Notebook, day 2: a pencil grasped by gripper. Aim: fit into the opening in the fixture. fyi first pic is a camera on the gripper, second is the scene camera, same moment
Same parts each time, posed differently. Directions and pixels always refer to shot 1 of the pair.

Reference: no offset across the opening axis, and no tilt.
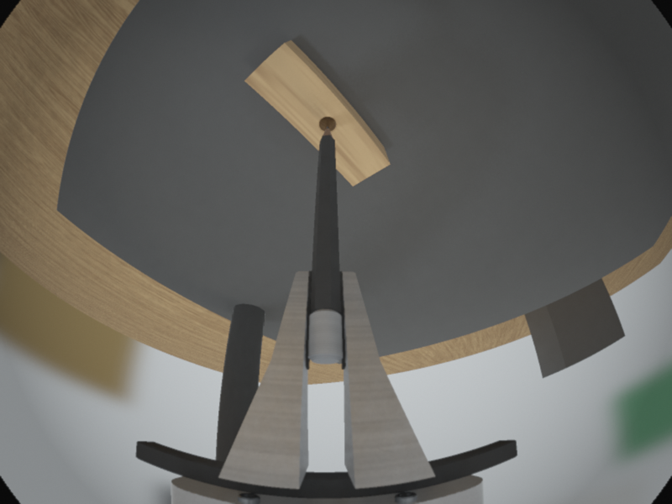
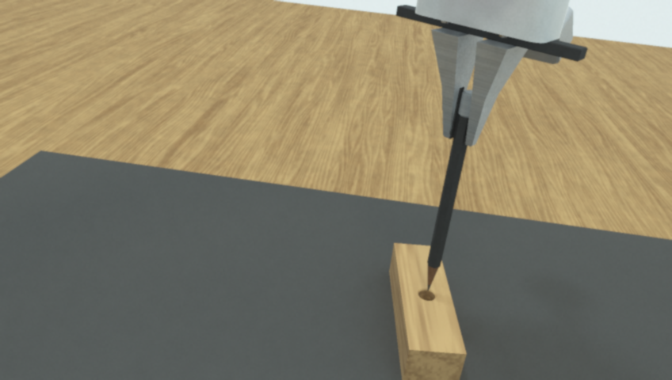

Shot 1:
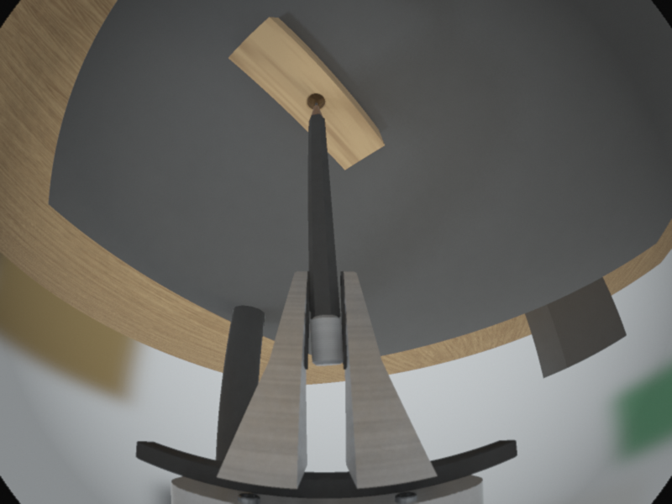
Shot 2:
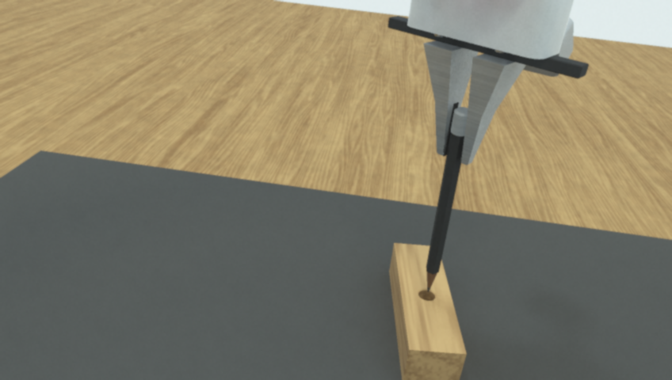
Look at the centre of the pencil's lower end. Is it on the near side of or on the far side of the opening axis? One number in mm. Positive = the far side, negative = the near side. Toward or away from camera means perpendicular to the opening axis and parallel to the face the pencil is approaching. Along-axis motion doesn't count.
-0.1

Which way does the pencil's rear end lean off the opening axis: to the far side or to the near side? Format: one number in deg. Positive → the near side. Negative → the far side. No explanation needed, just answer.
-9

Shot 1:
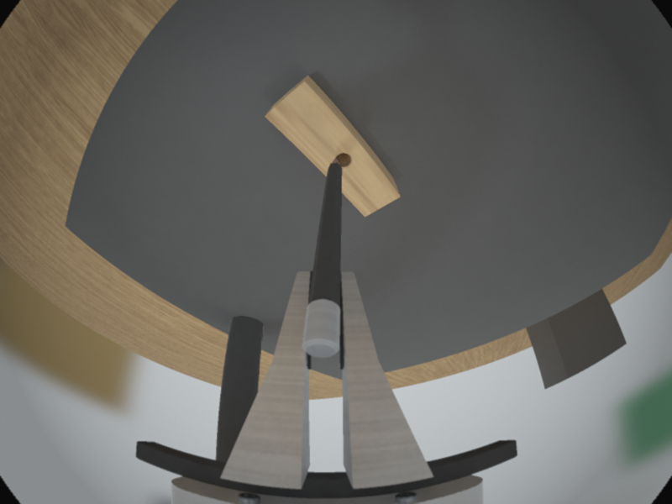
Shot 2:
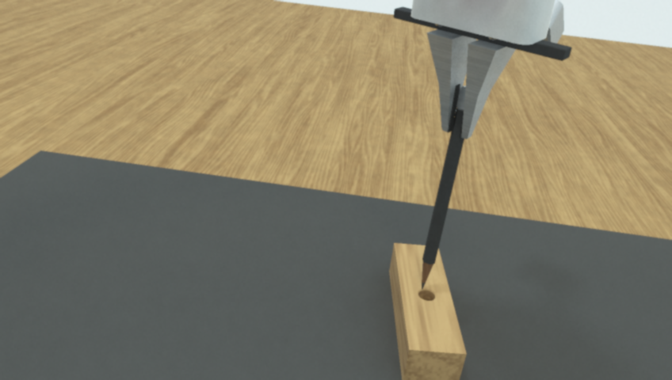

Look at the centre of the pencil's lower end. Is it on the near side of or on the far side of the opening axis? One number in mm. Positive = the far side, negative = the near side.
-2.7

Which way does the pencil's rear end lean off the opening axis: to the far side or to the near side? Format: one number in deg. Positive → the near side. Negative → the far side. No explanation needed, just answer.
9
